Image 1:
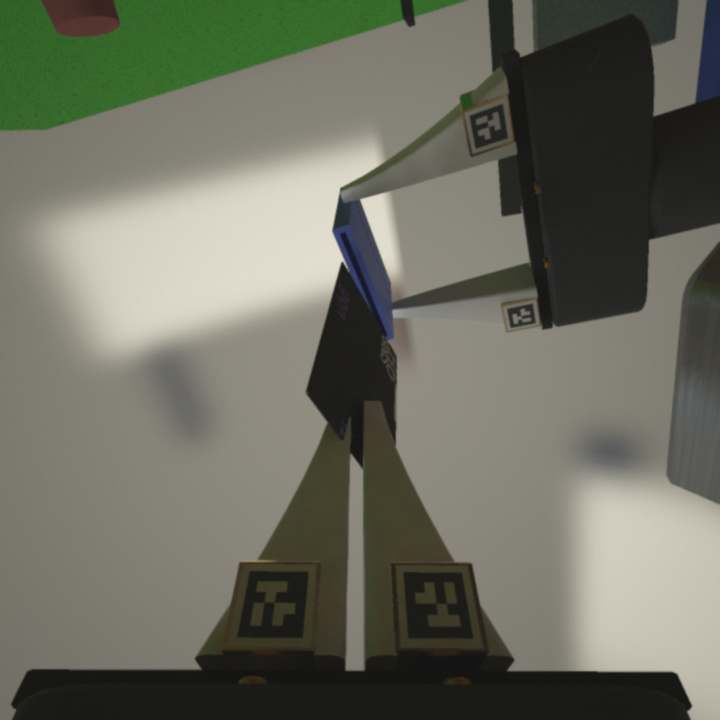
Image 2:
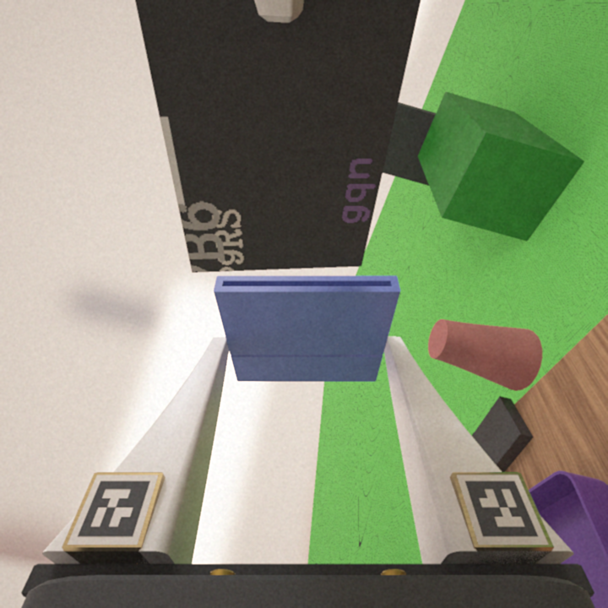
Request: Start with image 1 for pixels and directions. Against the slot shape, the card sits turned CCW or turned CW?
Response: CCW
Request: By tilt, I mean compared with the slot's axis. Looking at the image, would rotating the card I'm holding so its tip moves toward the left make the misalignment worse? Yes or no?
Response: No
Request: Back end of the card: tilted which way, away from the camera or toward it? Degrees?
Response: Toward the camera, 3°
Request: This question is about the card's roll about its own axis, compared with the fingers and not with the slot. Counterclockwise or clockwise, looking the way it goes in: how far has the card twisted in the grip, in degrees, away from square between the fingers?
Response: counterclockwise, 29 degrees
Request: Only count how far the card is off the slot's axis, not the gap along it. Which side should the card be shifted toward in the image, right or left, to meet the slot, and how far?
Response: Left, 3 mm
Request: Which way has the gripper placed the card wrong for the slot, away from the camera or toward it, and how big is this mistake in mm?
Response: Away from the camera, 8 mm.
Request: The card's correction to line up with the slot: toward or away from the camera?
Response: Toward
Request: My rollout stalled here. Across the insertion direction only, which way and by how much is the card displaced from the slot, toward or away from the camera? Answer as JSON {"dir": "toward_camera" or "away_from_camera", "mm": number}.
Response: {"dir": "away_from_camera", "mm": 8}
